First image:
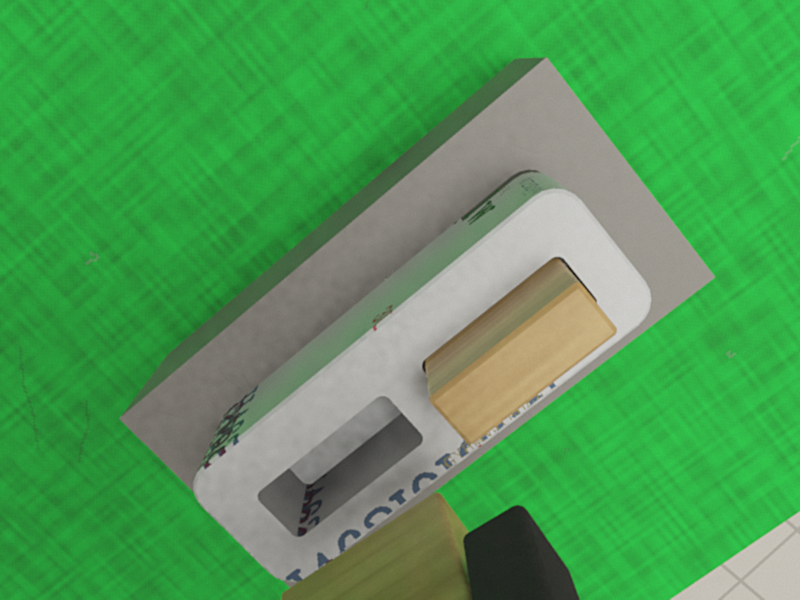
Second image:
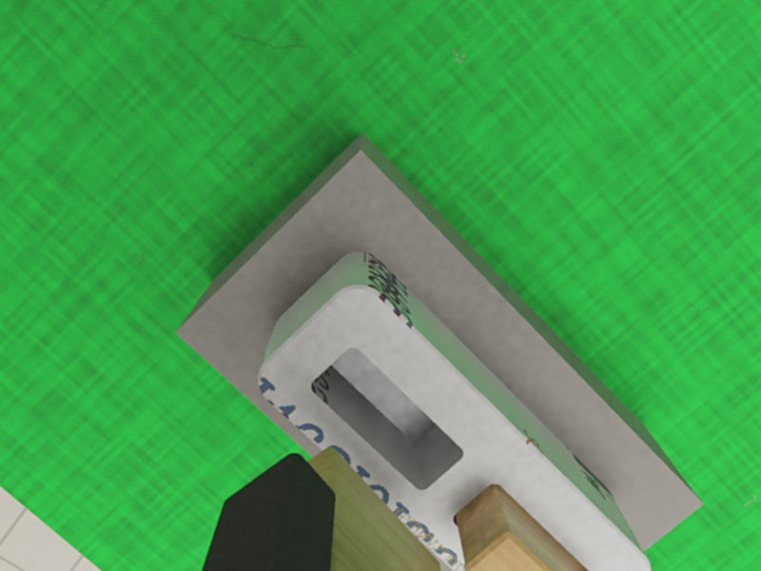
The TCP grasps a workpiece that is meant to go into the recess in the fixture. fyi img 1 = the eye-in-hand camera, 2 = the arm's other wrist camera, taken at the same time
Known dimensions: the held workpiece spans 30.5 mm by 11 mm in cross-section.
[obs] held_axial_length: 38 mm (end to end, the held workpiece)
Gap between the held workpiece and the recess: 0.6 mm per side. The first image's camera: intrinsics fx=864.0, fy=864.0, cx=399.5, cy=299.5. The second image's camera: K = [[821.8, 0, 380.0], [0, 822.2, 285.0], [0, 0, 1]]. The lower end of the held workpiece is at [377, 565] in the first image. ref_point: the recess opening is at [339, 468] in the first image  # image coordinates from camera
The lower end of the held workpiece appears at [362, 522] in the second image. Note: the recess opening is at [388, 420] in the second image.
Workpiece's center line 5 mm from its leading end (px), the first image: [379, 582]
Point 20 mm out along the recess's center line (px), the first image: [333, 523]
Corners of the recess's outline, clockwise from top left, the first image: [253, 495], [383, 392], [426, 439], [297, 540]
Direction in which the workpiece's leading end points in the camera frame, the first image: [-0.09, -0.22, 0.97]
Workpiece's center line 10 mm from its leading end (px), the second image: [364, 560]
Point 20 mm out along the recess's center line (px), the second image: [391, 470]
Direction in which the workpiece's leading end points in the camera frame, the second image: [-0.06, -0.33, 0.94]
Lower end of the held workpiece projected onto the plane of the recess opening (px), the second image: [363, 456]
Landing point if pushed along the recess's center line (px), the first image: [378, 494]

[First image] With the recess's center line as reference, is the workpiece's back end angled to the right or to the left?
Right

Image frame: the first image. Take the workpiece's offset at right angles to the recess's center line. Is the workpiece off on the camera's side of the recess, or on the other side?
the other side

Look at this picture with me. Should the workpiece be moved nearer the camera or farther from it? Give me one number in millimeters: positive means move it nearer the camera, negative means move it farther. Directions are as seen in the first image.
+4.9 mm

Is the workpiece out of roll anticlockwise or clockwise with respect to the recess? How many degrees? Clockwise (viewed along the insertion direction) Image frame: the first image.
Clockwise, 6 degrees

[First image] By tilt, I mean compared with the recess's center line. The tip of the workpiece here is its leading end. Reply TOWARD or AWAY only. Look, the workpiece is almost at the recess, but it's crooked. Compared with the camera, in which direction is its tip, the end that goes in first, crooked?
AWAY

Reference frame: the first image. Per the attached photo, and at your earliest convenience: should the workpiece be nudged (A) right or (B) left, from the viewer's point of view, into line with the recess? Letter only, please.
B

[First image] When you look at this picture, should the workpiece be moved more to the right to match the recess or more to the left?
left

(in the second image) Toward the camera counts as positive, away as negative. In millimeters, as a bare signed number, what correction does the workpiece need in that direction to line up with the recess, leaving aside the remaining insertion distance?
7.4
